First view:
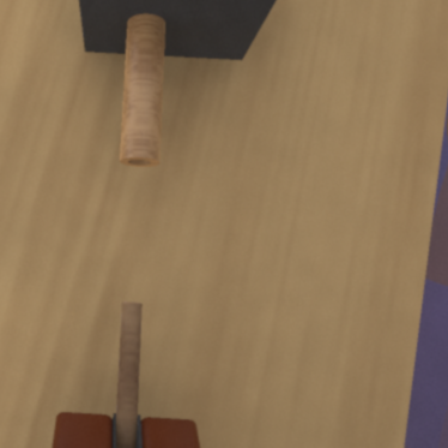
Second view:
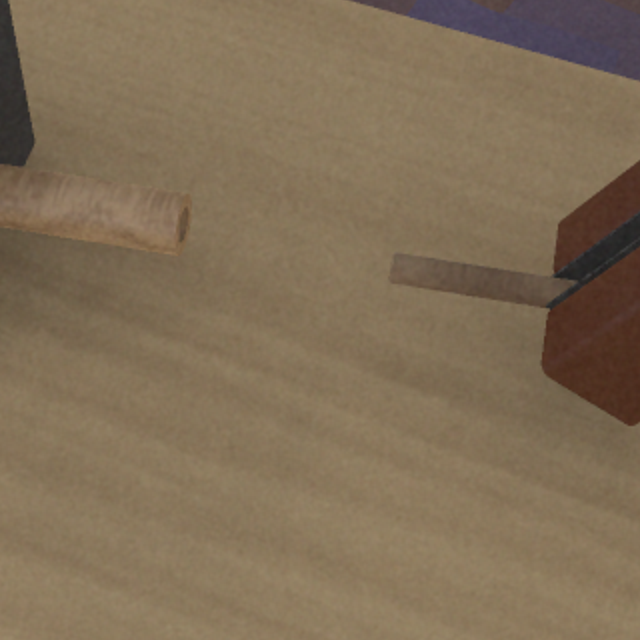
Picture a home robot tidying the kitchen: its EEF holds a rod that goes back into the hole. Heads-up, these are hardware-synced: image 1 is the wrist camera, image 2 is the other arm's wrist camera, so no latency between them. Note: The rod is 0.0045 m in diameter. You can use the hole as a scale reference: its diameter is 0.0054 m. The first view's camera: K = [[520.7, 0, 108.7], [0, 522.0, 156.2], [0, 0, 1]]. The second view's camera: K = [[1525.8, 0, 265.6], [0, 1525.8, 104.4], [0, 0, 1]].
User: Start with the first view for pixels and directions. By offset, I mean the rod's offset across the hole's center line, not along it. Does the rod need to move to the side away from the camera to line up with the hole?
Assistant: No
